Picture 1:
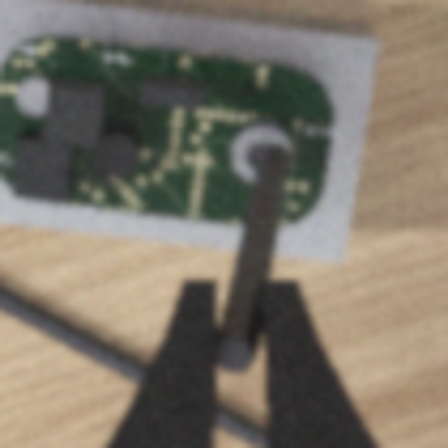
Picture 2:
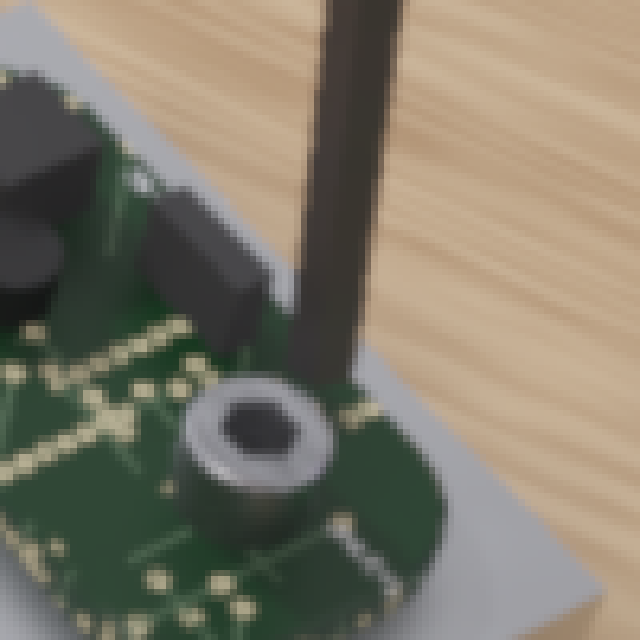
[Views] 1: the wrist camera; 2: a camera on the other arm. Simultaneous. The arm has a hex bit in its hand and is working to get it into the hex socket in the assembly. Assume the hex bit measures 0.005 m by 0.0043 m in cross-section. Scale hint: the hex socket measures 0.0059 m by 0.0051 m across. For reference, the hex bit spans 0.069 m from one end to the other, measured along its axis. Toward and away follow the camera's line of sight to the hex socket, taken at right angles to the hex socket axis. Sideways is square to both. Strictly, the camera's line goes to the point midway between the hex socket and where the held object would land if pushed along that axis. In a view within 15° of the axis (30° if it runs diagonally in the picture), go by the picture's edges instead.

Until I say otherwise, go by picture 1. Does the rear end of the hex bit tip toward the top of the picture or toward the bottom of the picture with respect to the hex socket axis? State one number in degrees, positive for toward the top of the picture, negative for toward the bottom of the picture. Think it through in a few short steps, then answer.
Leading end at (275, 156)
50 mm back along its center line: (249, 286)
If it were straight, that would be at (290, 260)
The difference has a component of 27.5 px toward the bottom of the picture
At about 7.73 px/mm, that's 27.5 / 7.73 = 3.6 mm
Its rear end leans asin(3.6 / 50) = 4° that way, so its leading end points toward the top of the picture
Answer: -4
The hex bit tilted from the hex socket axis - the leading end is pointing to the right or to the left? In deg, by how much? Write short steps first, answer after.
Leading end at (275, 156)
50 mm back along its center line: (249, 286)
If it were straight, that would be at (290, 260)
The difference has a component of 41.1 px to the left
At about 8.27 px/mm, that's 41.1 / 8.27 = 5.0 mm
Its rear end leans asin(5.0 / 50) = 6° that way, so its leading end points to the right
Answer: right, 6 deg
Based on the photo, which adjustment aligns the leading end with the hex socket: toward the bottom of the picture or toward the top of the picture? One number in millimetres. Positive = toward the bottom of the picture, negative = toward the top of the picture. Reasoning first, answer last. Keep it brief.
Leading end at (275, 156), hex socket at (262, 156)
Gap along the axis ≈ 7.3 mm
Pushed straight in, it lands at (274, 144)
Its miss has a component of 11.8 px toward the top of the picture
Scale that way ≈ 5.93 px/mm
Offset = 11.8 / 5.93 = 2.0 mm
Answer: 2.0
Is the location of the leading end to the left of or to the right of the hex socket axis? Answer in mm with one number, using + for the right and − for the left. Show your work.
Leading end at (275, 156), hex socket at (262, 156)
Gap along the axis ≈ 7.3 mm
Pushed straight in, it lands at (274, 144)
Its miss has a component of 11.5 px to the right
Scale that way ≈ 6.18 px/mm
Offset = 11.5 / 6.18 = 1.9 mm
Answer: 1.9
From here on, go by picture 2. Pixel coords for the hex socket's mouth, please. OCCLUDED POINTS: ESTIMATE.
(260, 429)
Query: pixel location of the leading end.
(322, 363)
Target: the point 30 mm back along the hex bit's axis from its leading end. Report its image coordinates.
(362, 27)
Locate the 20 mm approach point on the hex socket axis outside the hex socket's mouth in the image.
(319, 230)
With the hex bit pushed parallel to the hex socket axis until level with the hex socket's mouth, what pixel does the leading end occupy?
(300, 432)
